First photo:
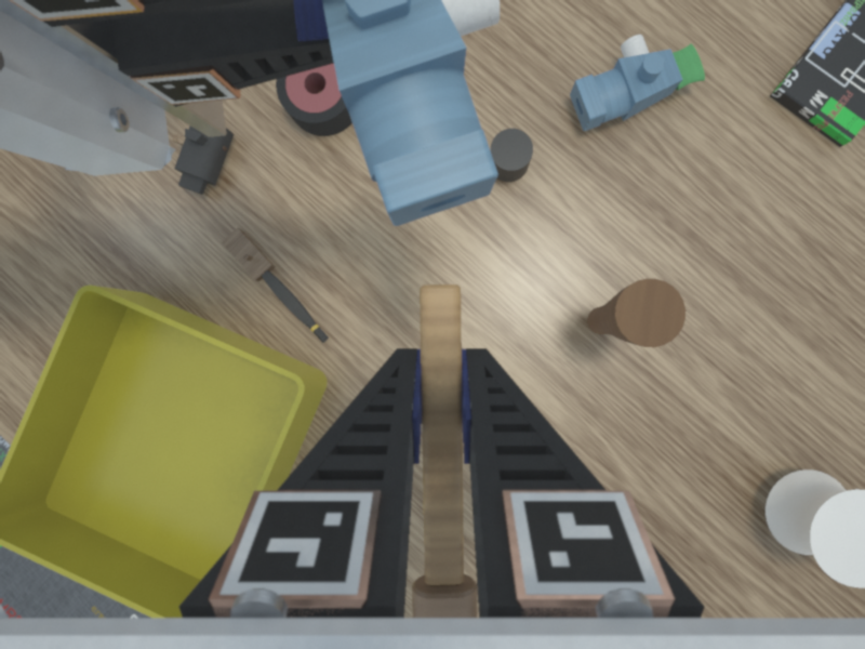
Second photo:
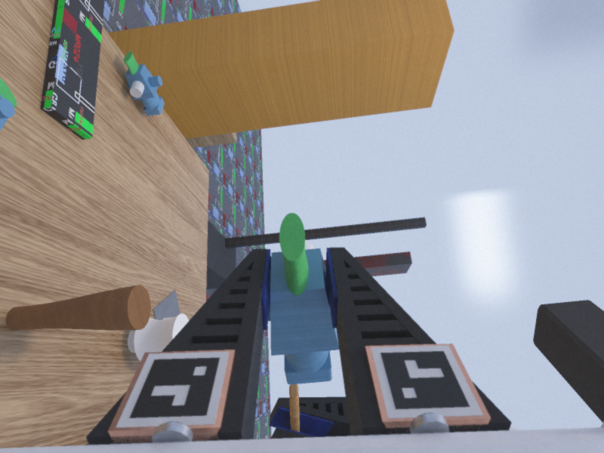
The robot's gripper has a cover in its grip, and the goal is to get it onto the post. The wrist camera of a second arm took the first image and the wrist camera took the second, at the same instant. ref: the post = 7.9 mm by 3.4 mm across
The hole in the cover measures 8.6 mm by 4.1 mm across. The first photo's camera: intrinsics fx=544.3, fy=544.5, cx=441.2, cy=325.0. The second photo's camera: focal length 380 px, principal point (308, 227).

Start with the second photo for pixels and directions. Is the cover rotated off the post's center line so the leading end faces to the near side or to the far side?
Far side
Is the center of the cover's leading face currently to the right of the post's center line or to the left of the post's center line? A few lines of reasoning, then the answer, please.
Leading end at (308, 356), post at (293, 390)
Gap along the axis ≈ 14.7 mm
Pushed straight on, it lands at (308, 388)
Its miss has a component of 14.7 px right
Scale that way ≈ 2.73 px/mm
Offset = 14.7 / 2.73 = 5.4 mm
So: Right
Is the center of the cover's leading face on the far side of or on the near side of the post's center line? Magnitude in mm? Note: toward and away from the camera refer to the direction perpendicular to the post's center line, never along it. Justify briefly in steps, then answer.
The second photo: leading end at (308, 356), post at (293, 390)
The first photo: leading end at (442, 203), post at (440, 284)
Let g be the gap along the axis, d the offset away from the second photo's camera, and s the offset to the right in the second photo
s ≈ 5.4 mm
In the second photo it looks 10.6 mm out along the axis: 0.7 g + 0.72 d - 0.02 s = 10.6
In the first photo it looks 14.6 mm out along the axis: 1.0 g - 0.01 s = 14.6
Solving: g = 14.7 mm, d = 0.6 mm
So: 0.6 mm to the far side
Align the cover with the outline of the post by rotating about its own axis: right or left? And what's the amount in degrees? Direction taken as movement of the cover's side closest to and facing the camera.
1 degree right
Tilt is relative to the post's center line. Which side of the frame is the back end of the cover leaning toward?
Left
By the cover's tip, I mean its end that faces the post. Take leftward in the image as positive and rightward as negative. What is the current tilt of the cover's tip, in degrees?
-4°
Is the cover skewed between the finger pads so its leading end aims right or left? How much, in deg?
4 degrees right
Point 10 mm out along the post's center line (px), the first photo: (439, 232)
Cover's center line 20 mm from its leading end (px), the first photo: (407, 96)
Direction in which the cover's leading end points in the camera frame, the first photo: [0.32, 0.95, 0.02]
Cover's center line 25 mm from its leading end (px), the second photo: (302, 313)
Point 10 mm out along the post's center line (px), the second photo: (293, 368)
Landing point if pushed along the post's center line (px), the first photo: (444, 285)
